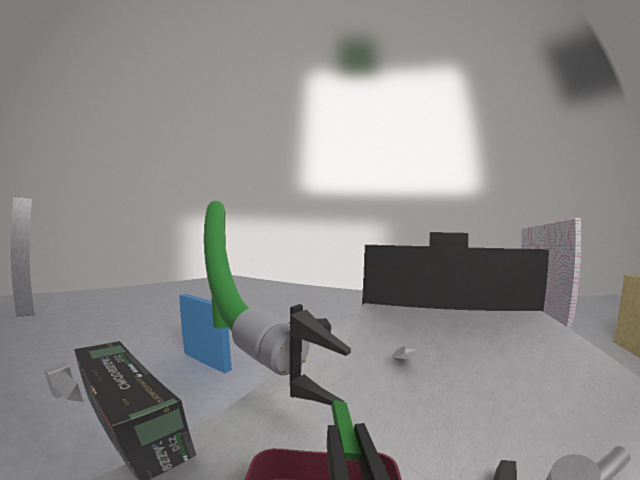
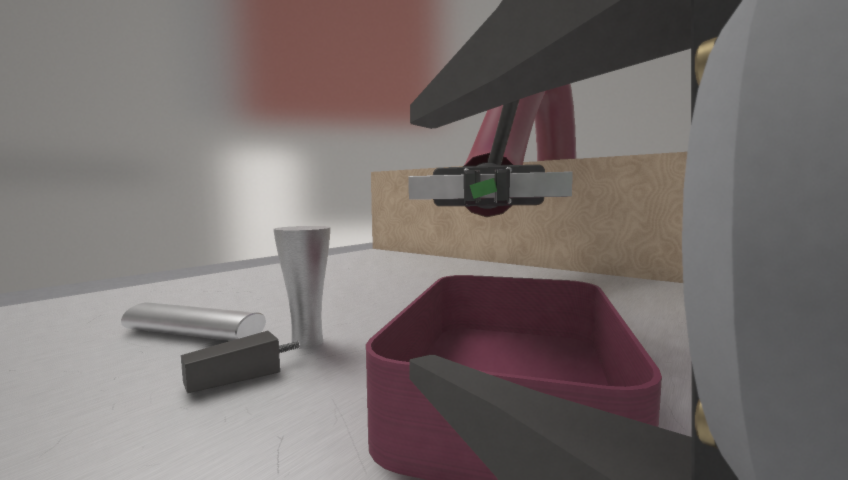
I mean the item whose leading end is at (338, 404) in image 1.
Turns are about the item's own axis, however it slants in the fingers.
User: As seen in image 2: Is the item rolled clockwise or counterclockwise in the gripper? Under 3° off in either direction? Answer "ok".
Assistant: counterclockwise

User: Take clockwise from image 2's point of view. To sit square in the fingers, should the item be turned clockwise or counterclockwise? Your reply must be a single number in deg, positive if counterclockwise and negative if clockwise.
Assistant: -16

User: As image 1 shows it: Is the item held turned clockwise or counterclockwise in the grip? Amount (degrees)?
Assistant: 16° clockwise
